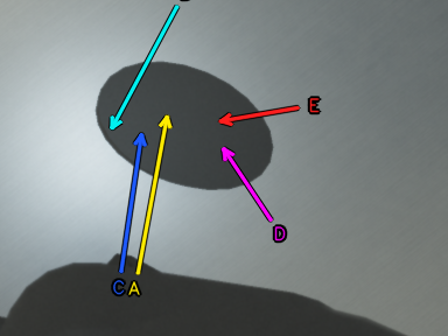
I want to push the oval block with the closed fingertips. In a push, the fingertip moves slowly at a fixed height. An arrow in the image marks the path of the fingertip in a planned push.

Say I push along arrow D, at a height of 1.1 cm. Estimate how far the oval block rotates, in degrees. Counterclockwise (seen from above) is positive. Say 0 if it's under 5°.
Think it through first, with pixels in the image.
The push goes from (270, 219) to (223, 149).
In the image, it goes mostly up.
The center of mass is at (178, 127).
The push's line passes right of the center of mass.
Pushing up, right of the center of mass, turns it counterclockwise.
Answer: 14
